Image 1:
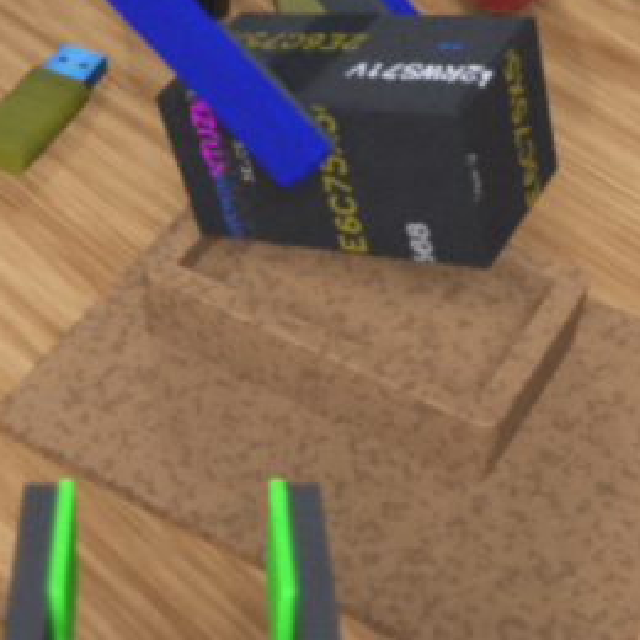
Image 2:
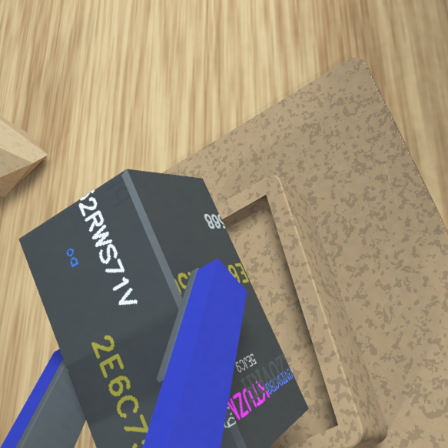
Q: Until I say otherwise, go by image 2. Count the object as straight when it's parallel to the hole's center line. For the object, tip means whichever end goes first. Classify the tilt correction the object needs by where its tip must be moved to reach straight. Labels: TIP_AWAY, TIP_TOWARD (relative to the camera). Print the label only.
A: TIP_TOWARD
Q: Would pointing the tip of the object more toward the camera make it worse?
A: No
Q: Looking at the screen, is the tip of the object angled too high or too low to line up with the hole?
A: Too high
